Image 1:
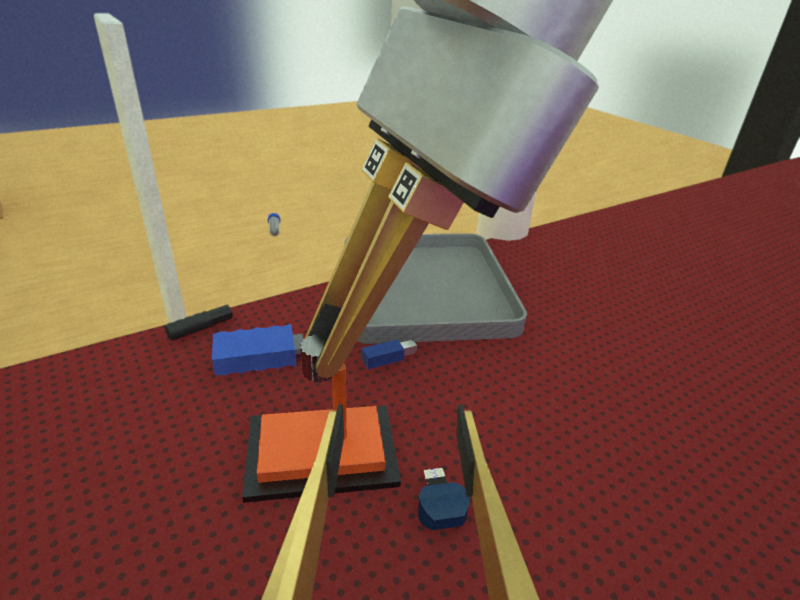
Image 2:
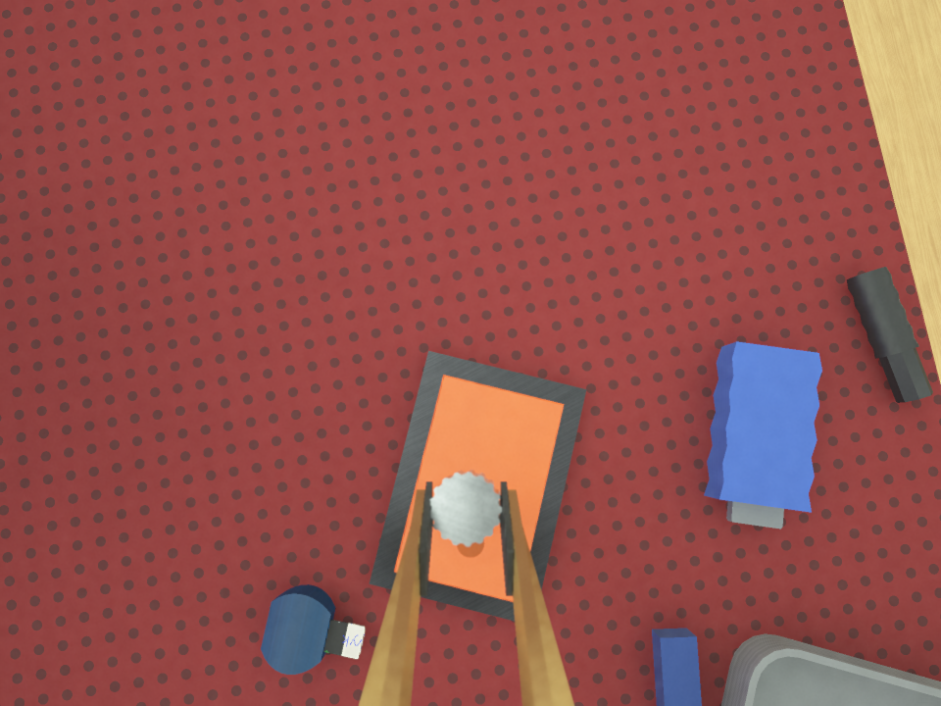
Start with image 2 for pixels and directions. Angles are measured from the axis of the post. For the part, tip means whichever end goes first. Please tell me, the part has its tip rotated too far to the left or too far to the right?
Too far to the right.
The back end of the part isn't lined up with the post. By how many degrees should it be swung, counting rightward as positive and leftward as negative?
+2.7°
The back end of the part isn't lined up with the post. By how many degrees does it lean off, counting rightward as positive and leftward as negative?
-2.7°
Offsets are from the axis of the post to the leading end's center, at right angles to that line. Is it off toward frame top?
Yes
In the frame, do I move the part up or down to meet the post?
down
